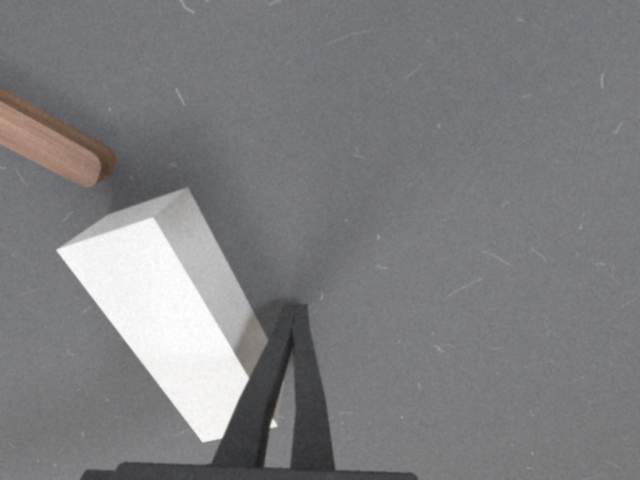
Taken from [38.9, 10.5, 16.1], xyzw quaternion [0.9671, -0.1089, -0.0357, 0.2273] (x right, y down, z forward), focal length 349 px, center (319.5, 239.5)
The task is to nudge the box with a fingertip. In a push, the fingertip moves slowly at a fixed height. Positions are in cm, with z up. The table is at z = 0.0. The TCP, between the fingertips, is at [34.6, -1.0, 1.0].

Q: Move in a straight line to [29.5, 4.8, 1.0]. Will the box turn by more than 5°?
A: Yes
